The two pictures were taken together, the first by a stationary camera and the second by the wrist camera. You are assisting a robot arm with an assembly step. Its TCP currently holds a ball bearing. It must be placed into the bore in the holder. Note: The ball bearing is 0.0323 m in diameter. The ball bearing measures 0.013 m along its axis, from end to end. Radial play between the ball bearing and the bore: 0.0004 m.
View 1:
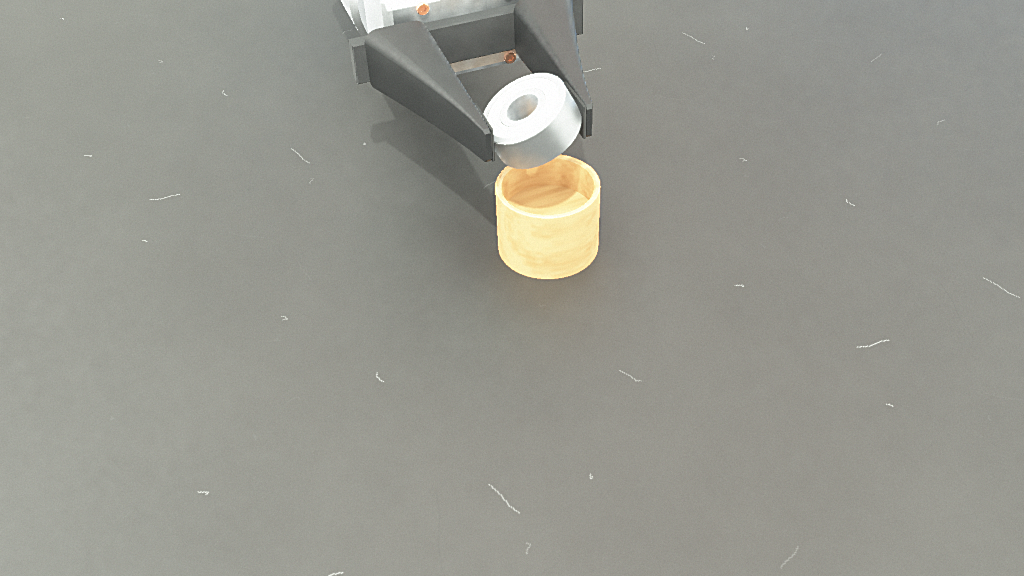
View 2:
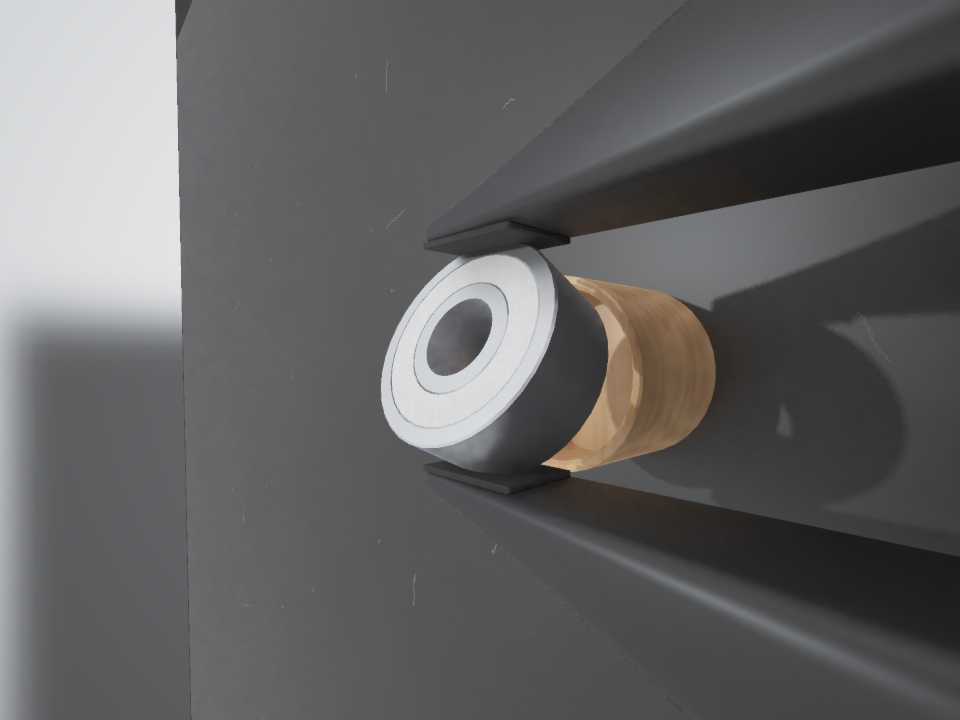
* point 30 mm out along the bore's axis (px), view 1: (547, 113)

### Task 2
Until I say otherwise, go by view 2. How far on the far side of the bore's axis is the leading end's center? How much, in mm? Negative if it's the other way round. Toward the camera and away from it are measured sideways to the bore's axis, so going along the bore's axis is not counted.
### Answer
-6.7

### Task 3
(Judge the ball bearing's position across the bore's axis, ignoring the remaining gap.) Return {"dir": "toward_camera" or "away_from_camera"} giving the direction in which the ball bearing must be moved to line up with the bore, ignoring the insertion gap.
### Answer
{"dir": "away_from_camera"}
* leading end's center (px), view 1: (539, 133)
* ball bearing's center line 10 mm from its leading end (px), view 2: (473, 346)
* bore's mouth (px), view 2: (553, 373)
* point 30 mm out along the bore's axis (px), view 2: (424, 378)
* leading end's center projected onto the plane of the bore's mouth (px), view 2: (581, 372)
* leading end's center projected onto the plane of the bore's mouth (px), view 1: (539, 173)
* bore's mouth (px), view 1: (547, 184)

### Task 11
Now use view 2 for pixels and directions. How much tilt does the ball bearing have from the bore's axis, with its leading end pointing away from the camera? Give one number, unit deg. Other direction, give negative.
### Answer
+4.6

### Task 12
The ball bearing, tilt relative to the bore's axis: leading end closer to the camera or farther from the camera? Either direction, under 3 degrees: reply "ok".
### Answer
farther

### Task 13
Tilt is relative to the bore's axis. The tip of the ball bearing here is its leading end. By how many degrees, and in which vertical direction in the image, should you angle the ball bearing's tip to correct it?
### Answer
26.0° up
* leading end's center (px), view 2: (514, 375)

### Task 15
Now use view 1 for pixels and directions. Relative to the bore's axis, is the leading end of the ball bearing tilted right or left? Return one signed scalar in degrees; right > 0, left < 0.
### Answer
+25.3
